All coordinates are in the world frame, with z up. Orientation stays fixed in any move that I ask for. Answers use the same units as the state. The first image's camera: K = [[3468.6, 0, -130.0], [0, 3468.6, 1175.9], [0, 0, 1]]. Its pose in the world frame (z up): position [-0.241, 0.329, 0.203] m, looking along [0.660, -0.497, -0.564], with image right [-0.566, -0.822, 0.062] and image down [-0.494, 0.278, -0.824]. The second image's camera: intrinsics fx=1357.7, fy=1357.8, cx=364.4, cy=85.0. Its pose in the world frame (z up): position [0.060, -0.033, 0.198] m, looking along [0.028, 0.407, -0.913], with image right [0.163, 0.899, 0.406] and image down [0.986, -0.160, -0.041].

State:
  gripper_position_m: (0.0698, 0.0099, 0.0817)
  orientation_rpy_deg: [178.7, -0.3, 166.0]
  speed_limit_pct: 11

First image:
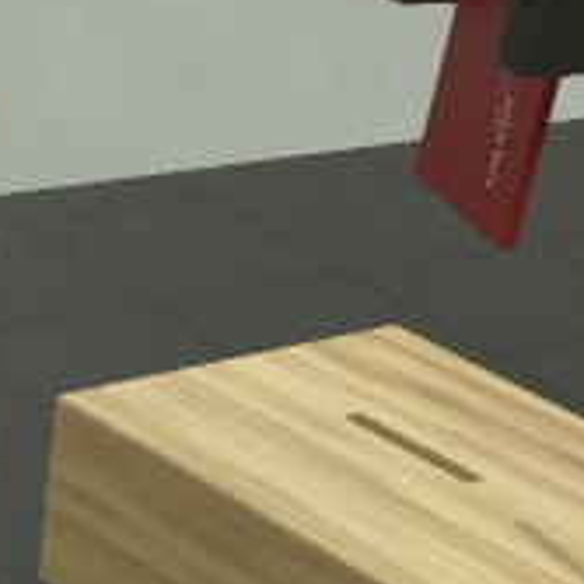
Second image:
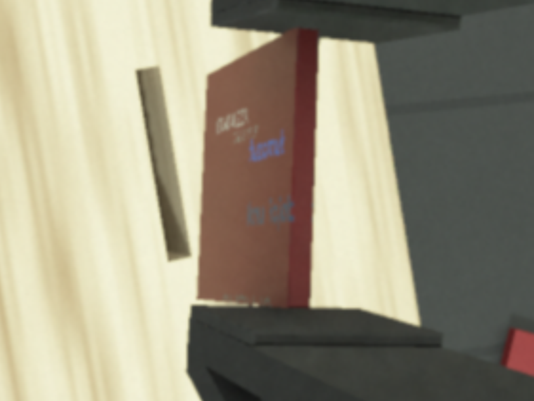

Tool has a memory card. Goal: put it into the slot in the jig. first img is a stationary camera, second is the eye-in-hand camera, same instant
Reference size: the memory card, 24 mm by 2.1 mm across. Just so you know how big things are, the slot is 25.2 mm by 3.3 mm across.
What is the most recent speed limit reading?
11%
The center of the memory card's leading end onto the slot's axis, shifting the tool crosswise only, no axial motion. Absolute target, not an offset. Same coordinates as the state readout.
(0.0684, 0.0137, 0.0817)
